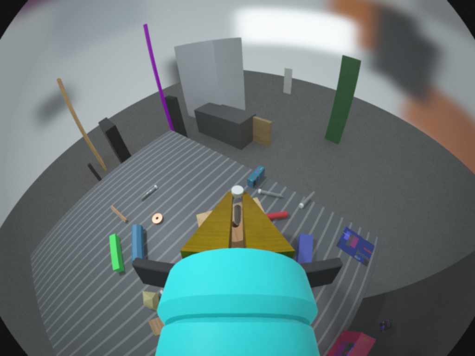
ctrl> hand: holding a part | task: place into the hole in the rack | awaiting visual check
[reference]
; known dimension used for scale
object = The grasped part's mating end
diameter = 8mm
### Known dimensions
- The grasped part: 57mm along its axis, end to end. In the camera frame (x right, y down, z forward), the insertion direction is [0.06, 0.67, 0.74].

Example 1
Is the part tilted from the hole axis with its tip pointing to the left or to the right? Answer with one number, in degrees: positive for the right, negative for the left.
-4
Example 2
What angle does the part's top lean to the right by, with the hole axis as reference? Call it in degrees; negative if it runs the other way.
4
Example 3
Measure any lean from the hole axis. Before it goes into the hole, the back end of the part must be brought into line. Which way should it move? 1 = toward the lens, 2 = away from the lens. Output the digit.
1
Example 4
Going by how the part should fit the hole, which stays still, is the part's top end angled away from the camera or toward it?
The top end is angled 4 degrees away from the camera.
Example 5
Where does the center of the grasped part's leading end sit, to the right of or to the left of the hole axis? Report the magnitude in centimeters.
right, 0.23 cm
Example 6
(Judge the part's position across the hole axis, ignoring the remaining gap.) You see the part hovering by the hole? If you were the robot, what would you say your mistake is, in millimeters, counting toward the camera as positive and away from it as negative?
+5.4 mm
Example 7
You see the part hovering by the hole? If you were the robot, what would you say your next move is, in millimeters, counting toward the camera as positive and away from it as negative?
-5.4 mm
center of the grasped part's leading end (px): (237, 224)
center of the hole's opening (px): (235, 224)
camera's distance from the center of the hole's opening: 20.0 cm
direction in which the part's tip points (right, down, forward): [0.00, 0.72, 0.69]
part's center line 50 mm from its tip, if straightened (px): (233, 198)
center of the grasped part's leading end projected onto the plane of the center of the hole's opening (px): (237, 227)
